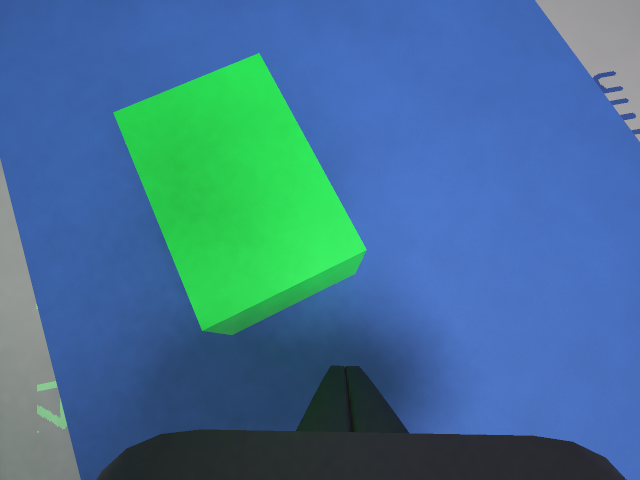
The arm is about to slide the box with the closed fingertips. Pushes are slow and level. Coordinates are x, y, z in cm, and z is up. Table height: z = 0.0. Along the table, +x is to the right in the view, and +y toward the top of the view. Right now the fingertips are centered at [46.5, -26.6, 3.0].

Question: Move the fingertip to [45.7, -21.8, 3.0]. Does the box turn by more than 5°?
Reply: Yes.
